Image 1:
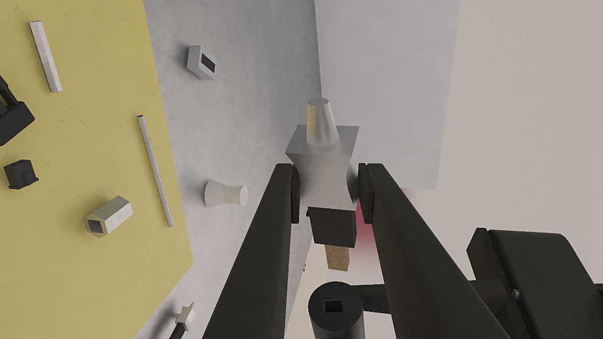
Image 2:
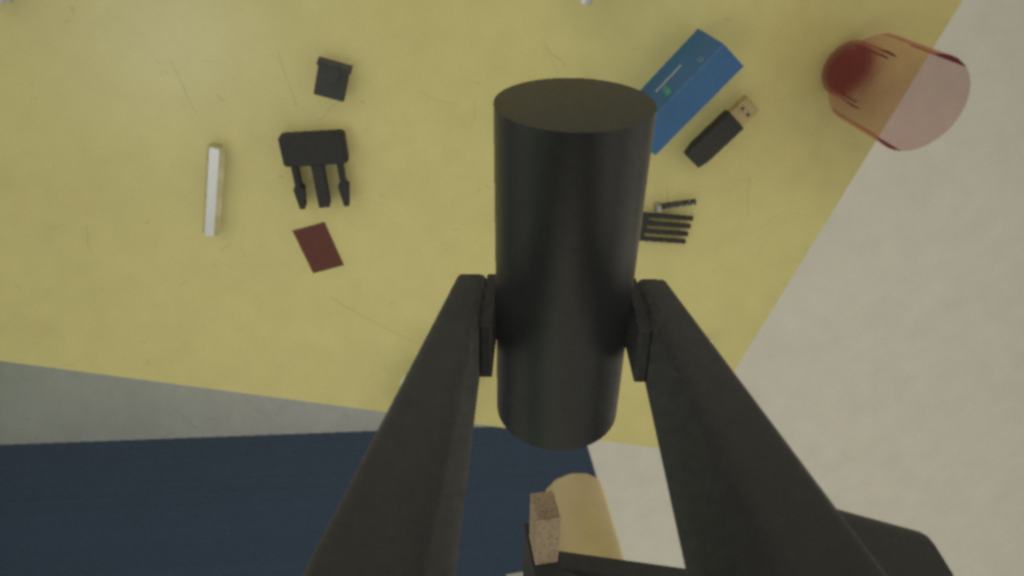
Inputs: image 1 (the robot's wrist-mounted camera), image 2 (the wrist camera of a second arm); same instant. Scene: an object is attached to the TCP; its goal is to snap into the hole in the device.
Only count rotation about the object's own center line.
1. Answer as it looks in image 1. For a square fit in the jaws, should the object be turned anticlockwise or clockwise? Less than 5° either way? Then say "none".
anticlockwise
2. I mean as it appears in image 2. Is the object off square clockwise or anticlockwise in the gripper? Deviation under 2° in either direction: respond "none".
anticlockwise
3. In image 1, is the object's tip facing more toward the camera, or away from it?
away
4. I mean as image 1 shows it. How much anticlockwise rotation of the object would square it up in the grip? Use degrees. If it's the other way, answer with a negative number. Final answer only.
14
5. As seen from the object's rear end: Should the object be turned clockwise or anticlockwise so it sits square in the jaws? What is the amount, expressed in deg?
anticlockwise, 14°
